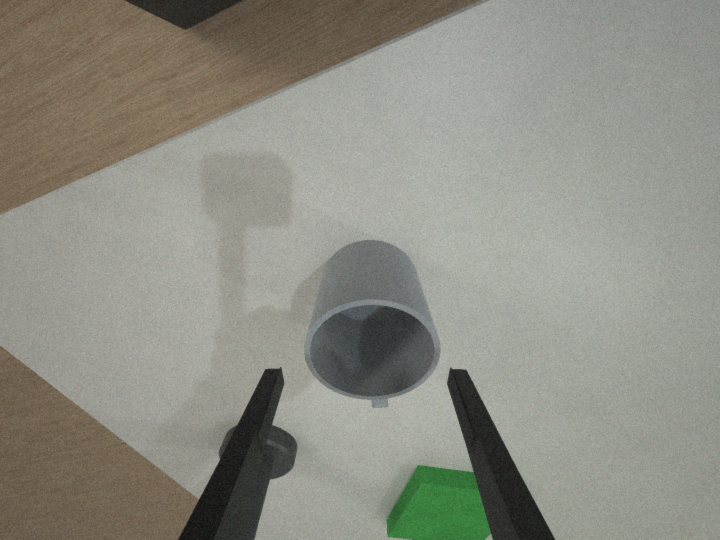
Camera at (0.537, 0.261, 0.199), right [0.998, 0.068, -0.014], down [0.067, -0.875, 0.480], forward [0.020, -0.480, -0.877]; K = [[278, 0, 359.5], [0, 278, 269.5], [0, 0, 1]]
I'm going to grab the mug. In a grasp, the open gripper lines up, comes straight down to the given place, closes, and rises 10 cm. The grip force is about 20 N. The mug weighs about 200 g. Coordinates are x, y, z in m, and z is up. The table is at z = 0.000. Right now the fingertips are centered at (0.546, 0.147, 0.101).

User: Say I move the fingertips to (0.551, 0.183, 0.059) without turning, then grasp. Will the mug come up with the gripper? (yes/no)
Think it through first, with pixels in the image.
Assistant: Open fingertips: (306, 273) and (451, 272)
Their height above the table: 0.059 m
Way in: clear.
The fingers overlap it by 0.021 m from their tips.
They only catch its edge, so the first finger pushes it aside.
Answer: no

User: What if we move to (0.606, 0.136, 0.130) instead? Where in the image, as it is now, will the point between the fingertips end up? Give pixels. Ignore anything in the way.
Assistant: (499, 454)

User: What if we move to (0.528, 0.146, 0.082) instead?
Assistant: (332, 347)

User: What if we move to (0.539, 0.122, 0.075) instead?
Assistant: (350, 368)

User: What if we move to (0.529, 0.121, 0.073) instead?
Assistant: (335, 366)

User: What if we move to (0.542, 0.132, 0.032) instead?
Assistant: (357, 314)

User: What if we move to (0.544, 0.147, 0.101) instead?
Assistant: (360, 375)

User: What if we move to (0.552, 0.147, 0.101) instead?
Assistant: (377, 376)

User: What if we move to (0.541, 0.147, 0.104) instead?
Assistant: (355, 379)
